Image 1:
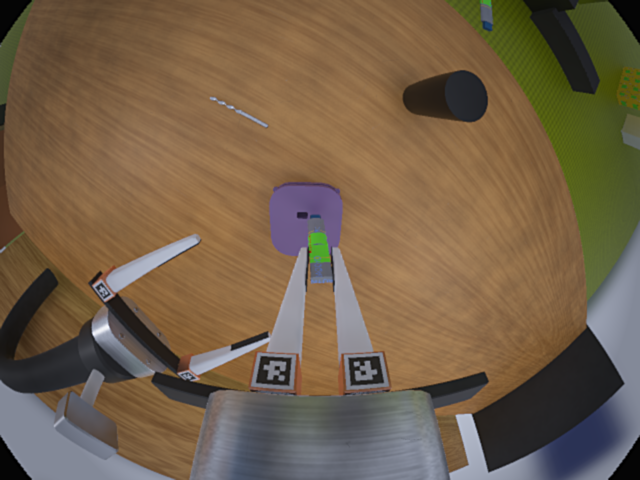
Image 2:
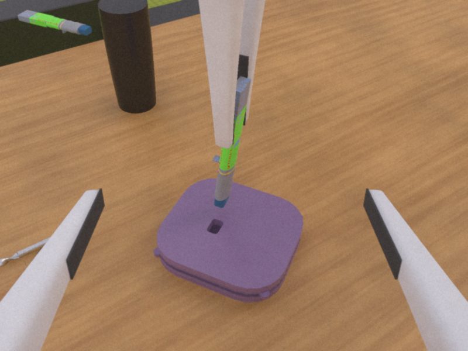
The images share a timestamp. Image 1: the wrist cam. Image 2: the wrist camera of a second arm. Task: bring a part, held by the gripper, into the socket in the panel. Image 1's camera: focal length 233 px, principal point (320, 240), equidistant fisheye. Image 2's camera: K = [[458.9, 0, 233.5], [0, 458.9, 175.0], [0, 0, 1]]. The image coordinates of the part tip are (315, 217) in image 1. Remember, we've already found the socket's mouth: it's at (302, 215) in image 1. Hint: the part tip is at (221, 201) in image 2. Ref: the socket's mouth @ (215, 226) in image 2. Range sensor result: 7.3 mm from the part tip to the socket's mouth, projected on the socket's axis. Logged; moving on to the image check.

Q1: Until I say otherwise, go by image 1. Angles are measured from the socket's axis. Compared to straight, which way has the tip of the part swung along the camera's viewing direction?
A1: Toward the camera
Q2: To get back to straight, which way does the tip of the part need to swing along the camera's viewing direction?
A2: Away from the camera
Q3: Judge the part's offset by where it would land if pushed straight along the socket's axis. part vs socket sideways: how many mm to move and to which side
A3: 11.5 mm, left
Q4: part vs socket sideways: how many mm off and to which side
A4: 11.5 mm, right
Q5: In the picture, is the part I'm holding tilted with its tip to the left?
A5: Yes
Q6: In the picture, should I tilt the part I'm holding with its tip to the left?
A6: No
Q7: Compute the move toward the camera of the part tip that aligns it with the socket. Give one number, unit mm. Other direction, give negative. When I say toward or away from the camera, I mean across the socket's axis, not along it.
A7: -2.7
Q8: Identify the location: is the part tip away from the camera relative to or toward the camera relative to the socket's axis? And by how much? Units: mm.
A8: 2.7 mm toward
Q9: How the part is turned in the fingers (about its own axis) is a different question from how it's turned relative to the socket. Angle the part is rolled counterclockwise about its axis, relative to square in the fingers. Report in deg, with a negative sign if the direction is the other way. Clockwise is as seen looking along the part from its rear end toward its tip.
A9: 0
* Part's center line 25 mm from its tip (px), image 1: (316, 233)
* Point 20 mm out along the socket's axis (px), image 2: (215, 201)
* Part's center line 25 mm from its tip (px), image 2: (226, 168)
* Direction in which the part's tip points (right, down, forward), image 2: [-0.14, 0.74, 0.66]
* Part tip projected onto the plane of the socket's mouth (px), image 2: (221, 210)
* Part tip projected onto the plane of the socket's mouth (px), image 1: (315, 214)
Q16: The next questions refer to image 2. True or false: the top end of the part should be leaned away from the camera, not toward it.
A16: False
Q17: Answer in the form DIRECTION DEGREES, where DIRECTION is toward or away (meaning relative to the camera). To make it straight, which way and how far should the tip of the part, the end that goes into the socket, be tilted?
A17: away 2
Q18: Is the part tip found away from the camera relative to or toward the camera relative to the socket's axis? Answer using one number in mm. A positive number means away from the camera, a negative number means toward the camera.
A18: 11.3
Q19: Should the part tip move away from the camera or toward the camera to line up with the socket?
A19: Toward
